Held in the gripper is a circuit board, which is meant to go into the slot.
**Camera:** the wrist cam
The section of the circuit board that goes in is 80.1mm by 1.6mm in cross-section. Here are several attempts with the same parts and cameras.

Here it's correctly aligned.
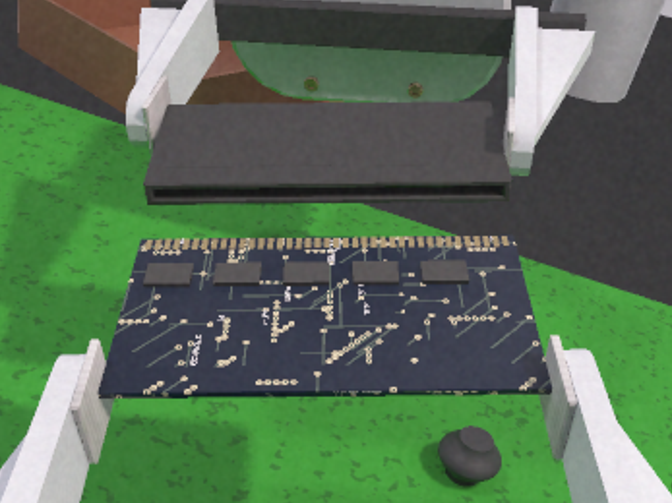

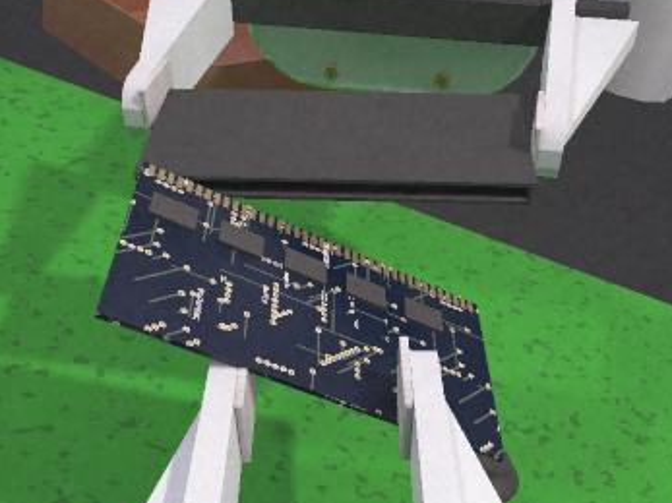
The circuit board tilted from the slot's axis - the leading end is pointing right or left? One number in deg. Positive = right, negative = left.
-3
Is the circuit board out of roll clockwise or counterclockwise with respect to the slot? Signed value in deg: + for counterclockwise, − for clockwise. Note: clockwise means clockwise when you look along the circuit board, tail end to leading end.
-29
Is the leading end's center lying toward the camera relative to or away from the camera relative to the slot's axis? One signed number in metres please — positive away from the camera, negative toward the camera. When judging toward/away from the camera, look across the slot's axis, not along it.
0.010
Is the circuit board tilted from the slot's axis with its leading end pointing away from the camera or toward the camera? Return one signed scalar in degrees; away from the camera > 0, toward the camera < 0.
1
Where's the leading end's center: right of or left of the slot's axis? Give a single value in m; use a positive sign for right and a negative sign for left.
-0.002
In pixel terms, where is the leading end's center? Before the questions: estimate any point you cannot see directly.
(320, 239)
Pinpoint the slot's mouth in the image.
(333, 189)
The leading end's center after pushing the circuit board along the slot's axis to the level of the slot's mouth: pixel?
(322, 228)
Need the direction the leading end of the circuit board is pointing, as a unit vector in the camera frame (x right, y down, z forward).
[-0.01, -0.69, 0.73]
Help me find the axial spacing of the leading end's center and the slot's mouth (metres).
0.004 m

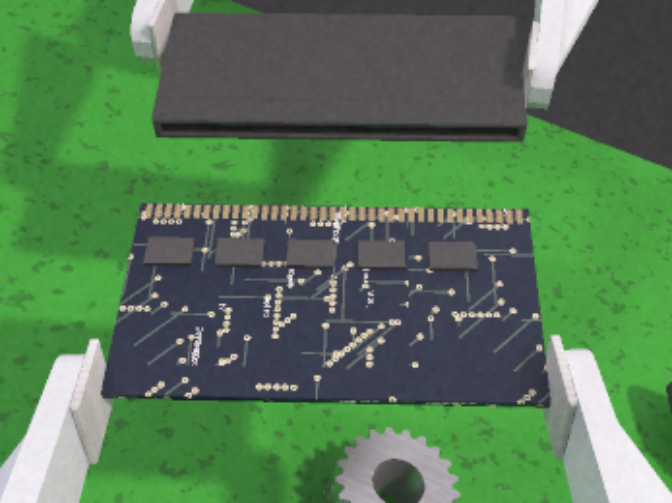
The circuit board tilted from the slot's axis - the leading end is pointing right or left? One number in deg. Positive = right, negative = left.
0
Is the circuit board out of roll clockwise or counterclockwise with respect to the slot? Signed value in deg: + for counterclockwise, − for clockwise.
0
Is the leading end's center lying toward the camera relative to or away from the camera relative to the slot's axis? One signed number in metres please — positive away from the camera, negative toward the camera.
-0.003
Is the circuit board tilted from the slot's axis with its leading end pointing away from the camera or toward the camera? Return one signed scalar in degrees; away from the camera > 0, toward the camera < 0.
0
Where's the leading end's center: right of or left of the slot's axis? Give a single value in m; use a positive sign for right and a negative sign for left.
0.000
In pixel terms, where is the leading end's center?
(333, 208)
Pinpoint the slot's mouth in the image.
(338, 131)
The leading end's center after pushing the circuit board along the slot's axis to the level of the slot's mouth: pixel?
(337, 120)
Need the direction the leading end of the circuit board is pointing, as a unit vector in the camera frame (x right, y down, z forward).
[0.03, -0.84, 0.54]
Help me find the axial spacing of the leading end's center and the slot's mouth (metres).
0.026 m

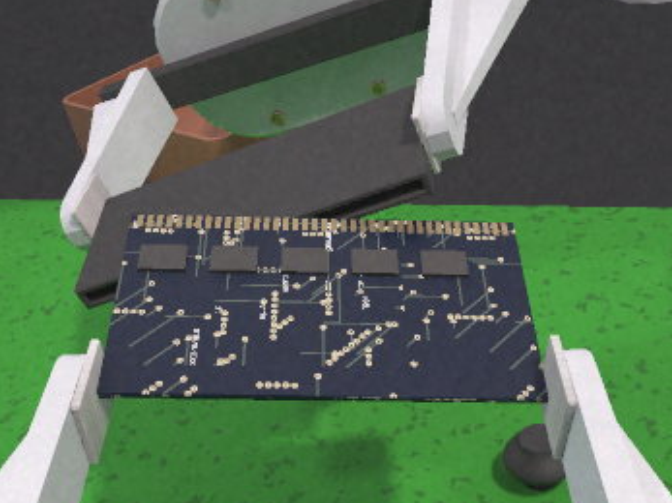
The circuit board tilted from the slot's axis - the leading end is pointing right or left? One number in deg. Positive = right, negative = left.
-2
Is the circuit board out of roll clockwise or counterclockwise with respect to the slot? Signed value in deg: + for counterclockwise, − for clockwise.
-25
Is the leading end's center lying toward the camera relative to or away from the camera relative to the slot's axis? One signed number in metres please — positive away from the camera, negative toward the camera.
-0.009
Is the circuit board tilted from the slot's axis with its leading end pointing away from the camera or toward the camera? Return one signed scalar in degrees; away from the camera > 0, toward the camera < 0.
-8
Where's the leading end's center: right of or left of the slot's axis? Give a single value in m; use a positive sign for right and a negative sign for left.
0.016
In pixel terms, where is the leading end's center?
(324, 220)
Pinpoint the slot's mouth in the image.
(245, 245)
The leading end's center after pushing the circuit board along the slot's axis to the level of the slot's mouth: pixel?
(324, 217)
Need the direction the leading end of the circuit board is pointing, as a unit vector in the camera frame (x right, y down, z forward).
[-0.02, -0.78, 0.62]
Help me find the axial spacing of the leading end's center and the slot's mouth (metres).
0.001 m

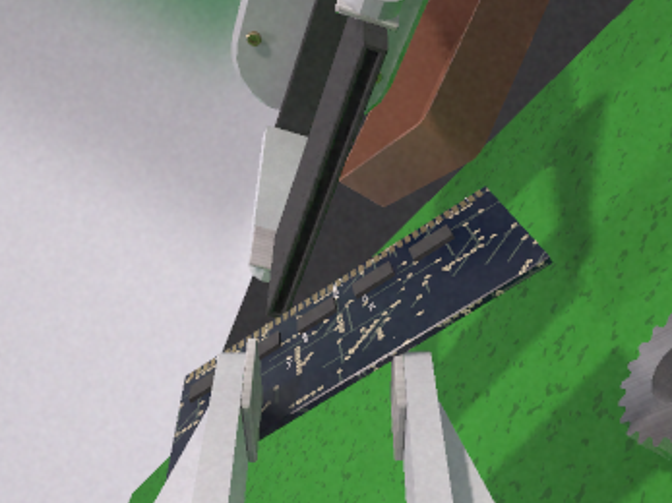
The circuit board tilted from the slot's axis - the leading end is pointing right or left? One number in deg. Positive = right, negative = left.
-4
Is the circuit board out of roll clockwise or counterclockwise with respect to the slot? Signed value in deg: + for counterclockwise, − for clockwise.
-40
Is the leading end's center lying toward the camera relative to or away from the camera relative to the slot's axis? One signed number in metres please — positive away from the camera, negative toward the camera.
0.001
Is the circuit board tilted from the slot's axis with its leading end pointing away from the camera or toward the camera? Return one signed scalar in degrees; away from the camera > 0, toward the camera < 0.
18
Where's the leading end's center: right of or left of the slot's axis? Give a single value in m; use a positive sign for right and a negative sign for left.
0.004
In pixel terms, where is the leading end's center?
(331, 286)
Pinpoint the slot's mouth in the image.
(319, 199)
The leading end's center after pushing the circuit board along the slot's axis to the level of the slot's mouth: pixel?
(334, 202)
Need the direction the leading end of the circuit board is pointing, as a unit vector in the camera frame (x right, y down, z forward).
[-0.08, -0.43, 0.90]
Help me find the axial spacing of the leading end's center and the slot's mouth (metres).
0.033 m
